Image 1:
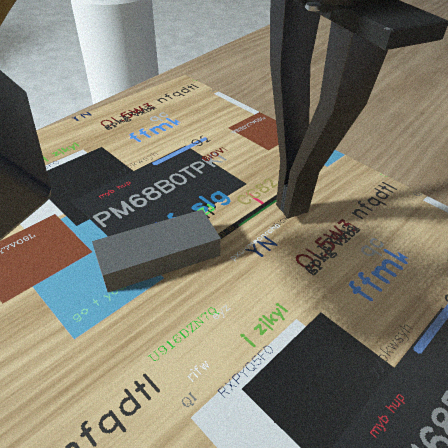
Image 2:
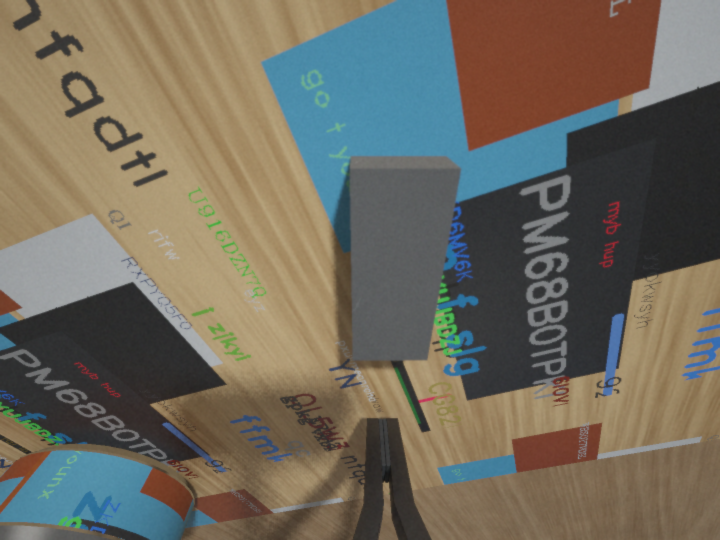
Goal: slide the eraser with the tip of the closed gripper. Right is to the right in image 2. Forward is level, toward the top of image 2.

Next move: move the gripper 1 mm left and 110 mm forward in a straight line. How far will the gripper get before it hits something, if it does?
About 42 mm
